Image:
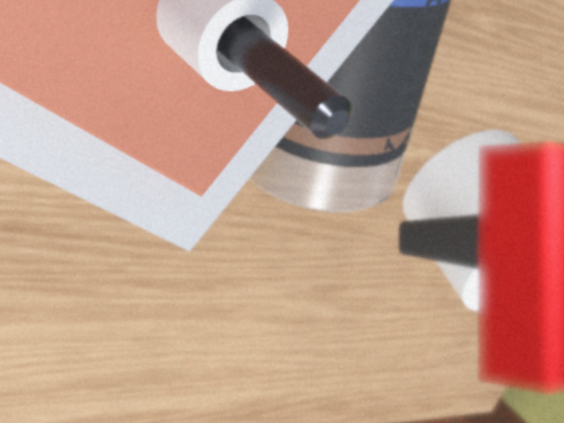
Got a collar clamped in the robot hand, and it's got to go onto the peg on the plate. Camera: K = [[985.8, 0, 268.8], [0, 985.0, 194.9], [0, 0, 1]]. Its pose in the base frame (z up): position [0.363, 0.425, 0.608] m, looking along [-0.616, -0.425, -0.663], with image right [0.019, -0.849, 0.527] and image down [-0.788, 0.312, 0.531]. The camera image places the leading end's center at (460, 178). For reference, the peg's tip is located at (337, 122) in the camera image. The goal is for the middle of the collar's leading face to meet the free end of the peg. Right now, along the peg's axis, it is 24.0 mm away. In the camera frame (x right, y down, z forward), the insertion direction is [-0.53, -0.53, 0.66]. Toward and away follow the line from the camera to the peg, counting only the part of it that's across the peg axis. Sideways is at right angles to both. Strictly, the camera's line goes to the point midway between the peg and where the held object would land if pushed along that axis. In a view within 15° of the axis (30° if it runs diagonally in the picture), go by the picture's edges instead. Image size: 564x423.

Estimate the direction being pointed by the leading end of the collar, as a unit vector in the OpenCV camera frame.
[-0.41, -0.71, 0.58]
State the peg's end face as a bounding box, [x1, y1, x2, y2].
[325, 110, 349, 135]
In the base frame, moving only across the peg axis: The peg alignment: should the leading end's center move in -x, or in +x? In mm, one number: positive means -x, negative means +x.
4.2
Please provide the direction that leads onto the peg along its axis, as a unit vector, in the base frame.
[0.00, 0.00, -1.00]
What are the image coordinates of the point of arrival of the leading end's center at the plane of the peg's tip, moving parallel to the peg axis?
(354, 94)
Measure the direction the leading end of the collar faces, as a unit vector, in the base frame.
[0.20, -0.12, -0.97]
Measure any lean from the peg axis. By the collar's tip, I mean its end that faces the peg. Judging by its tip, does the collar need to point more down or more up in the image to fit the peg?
down
